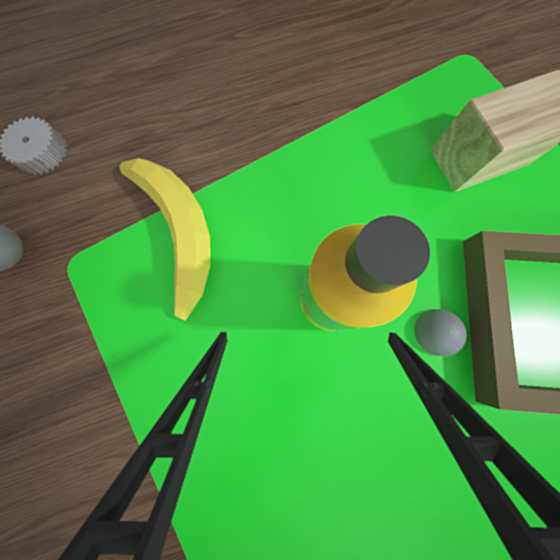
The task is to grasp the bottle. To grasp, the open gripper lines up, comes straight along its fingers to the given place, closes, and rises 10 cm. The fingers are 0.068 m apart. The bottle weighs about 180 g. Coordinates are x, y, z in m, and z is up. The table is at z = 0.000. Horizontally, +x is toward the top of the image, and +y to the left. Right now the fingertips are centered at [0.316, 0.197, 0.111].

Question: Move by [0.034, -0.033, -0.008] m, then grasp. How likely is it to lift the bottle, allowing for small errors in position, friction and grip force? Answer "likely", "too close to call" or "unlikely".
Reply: likely
